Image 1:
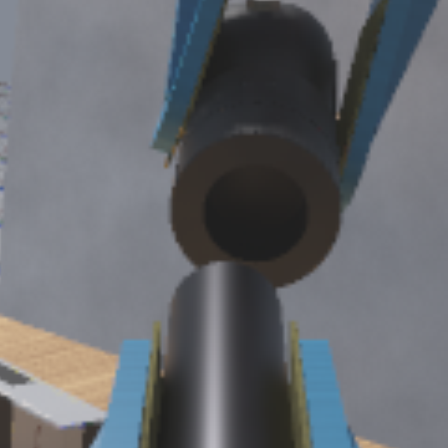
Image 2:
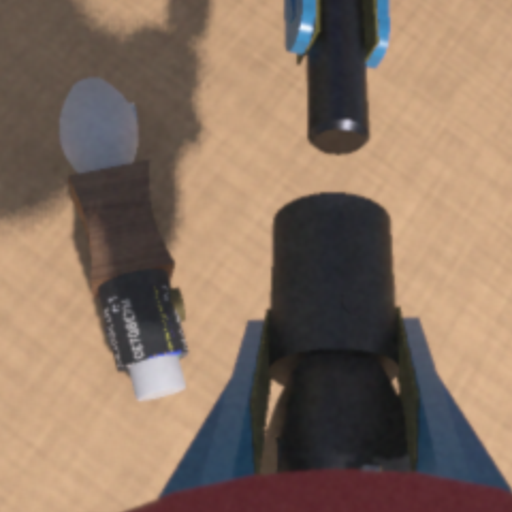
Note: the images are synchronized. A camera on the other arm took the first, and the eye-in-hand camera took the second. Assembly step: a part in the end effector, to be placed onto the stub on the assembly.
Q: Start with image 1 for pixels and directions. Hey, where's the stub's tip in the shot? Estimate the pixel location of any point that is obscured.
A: (225, 310)
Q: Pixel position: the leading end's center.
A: (255, 214)
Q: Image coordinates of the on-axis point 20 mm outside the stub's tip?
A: (225, 257)
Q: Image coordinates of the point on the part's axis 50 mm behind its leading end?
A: (261, 103)
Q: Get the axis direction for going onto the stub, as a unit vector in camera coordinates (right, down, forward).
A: [0.00, 0.33, -0.95]
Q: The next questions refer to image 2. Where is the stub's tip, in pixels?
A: (339, 142)
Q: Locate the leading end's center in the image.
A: (331, 223)
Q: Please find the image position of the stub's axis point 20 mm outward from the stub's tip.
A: (341, 222)
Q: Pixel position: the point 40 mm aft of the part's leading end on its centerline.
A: (334, 411)
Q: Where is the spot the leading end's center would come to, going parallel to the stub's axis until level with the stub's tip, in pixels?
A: (329, 127)
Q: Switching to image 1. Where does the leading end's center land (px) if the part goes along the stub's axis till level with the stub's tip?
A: (259, 270)
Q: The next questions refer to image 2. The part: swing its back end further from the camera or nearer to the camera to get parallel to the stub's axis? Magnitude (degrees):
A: further, 5°
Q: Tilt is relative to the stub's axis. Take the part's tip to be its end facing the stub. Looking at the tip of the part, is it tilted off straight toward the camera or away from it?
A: Away
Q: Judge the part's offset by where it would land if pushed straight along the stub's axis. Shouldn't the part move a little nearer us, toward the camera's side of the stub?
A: No
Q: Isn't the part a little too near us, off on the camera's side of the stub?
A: Yes
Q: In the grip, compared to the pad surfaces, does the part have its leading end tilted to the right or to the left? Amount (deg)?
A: 0°
